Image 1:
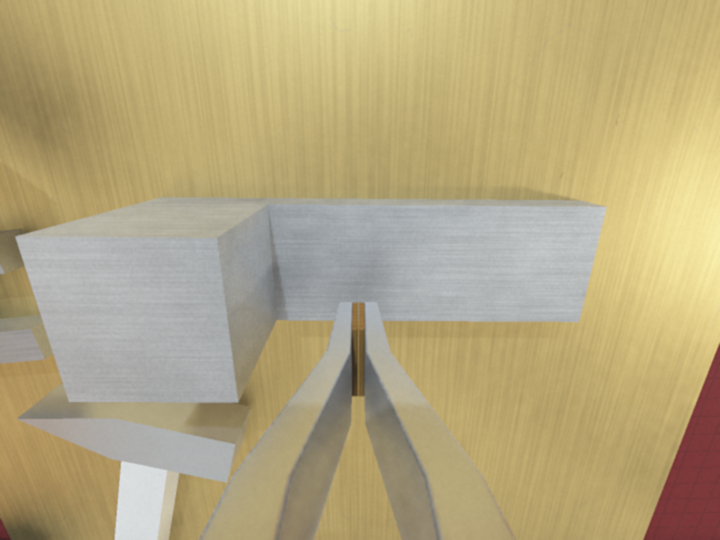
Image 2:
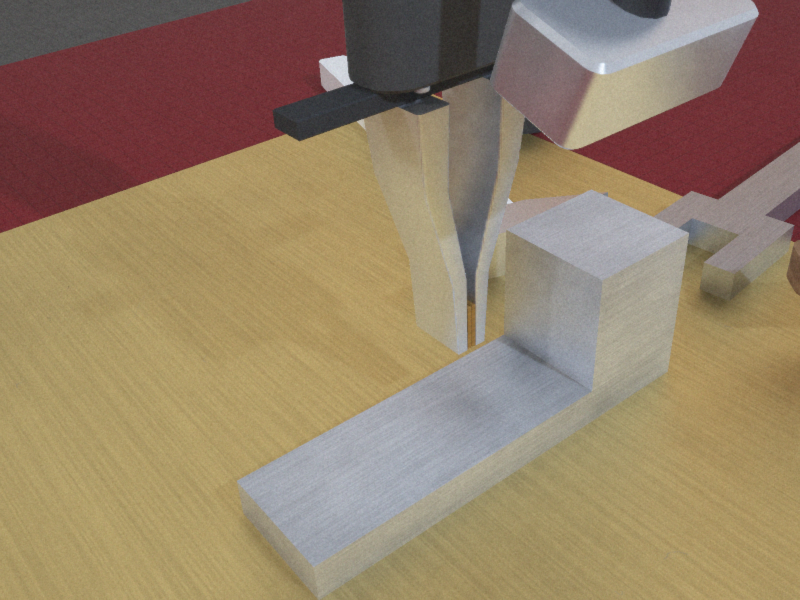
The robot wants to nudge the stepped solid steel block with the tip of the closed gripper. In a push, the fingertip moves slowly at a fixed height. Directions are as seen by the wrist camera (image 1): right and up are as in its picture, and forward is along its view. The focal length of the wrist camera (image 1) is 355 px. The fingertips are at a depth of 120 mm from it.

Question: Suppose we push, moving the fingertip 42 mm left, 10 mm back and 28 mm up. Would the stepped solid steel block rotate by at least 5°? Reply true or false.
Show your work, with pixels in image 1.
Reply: The push goes from [358, 333] to [223, 248].
In image 1, it goes mostly left.
The center of mass is at [295, 271]. Projected to the push's height, it's at [288, 285].
The push's line passes through the center of mass.
Pushing left, through the center of mass, slides it with almost no turn.
Answer: false
